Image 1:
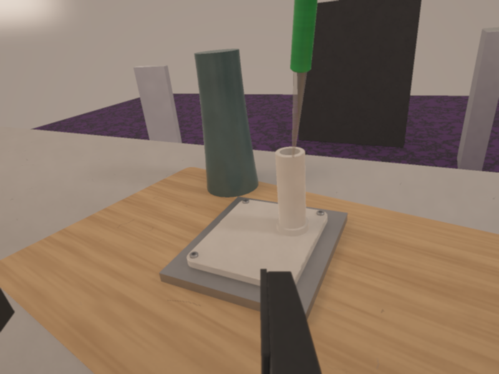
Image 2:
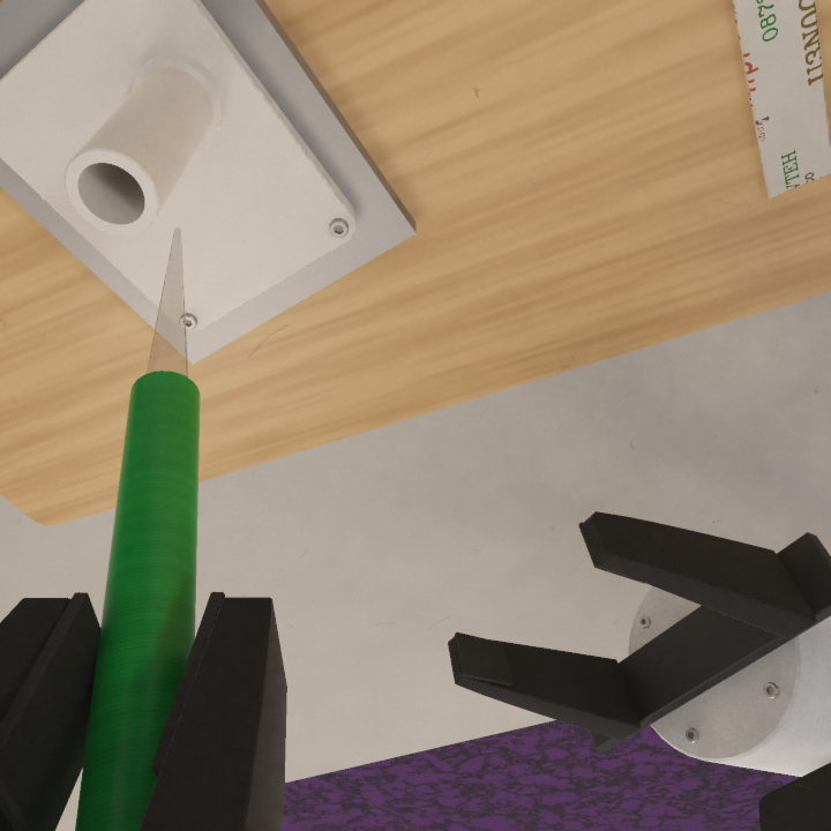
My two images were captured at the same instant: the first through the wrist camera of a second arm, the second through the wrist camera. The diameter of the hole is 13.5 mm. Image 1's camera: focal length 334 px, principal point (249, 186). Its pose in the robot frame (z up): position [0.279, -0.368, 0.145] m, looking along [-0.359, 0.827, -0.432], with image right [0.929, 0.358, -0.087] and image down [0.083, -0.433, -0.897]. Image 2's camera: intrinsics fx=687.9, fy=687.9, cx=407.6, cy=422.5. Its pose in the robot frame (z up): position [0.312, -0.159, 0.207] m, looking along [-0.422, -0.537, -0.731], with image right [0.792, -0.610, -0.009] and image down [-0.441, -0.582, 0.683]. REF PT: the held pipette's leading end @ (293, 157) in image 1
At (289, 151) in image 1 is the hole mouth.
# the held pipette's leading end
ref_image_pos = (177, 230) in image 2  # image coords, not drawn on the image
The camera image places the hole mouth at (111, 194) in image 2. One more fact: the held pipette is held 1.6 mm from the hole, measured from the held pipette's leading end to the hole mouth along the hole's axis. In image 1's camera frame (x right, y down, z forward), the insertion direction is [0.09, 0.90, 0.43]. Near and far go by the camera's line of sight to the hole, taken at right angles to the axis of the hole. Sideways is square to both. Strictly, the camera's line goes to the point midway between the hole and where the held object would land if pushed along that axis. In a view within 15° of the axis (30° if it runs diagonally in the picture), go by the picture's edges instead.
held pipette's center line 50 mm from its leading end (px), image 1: (299, 74)
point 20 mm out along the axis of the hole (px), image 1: (288, 121)
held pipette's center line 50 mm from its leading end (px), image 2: (166, 384)
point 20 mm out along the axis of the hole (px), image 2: (77, 241)
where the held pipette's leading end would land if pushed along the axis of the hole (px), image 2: (179, 226)
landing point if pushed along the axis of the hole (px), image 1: (293, 159)
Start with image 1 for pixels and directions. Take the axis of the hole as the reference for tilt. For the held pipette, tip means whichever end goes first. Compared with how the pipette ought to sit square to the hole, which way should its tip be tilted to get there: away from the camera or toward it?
Toward it
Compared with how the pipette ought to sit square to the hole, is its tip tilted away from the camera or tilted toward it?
Away from the camera
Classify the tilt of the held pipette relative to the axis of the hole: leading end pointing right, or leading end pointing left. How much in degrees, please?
left, 5°
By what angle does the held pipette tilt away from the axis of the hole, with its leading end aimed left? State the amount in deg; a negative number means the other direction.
5
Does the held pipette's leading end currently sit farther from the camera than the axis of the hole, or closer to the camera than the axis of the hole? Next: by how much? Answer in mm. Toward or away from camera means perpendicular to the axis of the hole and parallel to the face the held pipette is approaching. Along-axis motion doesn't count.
closer, 14.3 mm
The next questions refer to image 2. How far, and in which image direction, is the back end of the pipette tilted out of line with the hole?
10° to the right
